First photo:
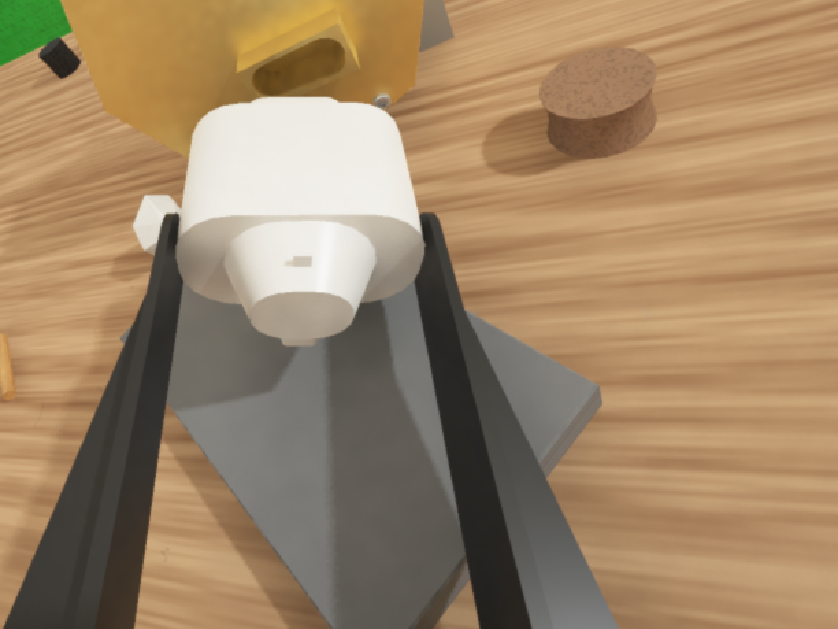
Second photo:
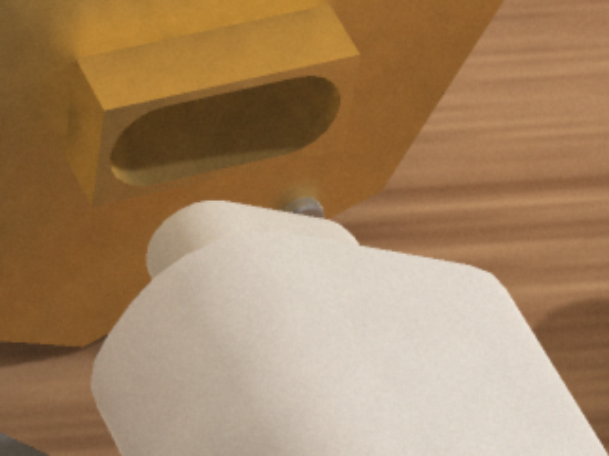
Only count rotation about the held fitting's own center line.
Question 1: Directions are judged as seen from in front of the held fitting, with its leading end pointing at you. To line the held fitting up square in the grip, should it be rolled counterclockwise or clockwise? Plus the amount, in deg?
0 degrees
